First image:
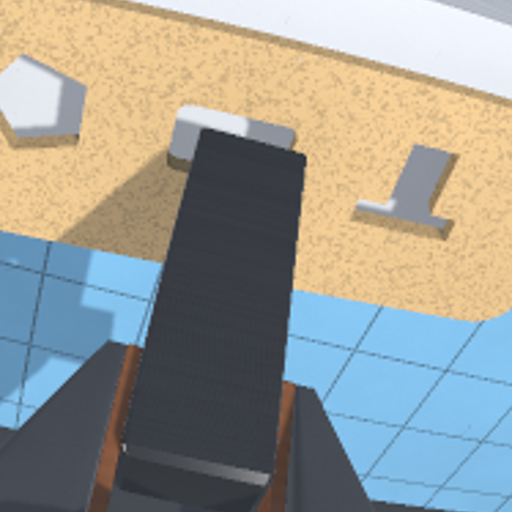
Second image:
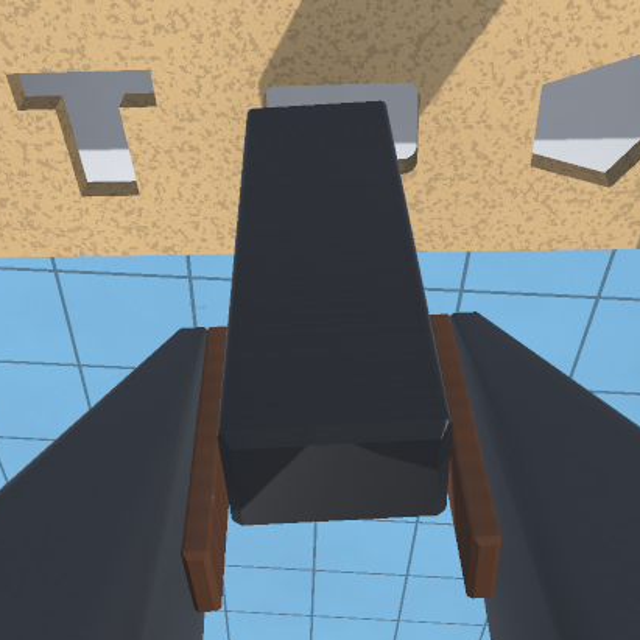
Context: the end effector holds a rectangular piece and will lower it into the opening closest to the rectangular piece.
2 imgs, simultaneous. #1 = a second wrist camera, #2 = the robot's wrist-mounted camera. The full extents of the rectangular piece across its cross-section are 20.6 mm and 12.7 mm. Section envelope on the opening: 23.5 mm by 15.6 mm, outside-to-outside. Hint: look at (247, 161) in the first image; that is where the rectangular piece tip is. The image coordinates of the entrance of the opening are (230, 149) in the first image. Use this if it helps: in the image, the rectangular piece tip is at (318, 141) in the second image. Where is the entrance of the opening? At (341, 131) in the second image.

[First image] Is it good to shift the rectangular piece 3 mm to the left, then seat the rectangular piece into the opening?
No. Swing the rectangular piece's rear end 5° to the right and 4° nearer to the camera, pivoting on its leading end. Then make that move, and guide it straight in.
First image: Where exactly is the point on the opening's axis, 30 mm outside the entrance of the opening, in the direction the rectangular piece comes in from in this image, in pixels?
(223, 251)
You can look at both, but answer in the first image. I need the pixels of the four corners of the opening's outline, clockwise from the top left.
(179, 102), (300, 130), (278, 192), (164, 168)
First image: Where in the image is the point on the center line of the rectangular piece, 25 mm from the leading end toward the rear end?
(229, 254)
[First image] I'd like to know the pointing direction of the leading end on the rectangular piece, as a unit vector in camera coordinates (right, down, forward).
[0.02, -0.70, 0.71]
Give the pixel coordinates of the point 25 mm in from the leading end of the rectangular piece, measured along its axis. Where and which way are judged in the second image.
(323, 227)
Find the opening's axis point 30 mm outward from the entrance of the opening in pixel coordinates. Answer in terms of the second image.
(335, 252)
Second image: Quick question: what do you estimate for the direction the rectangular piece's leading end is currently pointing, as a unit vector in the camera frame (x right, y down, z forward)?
[-0.02, -0.65, 0.76]
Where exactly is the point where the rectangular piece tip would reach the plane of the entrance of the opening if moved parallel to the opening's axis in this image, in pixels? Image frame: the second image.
(319, 131)
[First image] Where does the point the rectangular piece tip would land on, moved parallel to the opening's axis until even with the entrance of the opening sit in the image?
(248, 153)
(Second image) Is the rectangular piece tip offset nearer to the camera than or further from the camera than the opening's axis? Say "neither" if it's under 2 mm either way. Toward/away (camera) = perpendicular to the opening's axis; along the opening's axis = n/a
neither
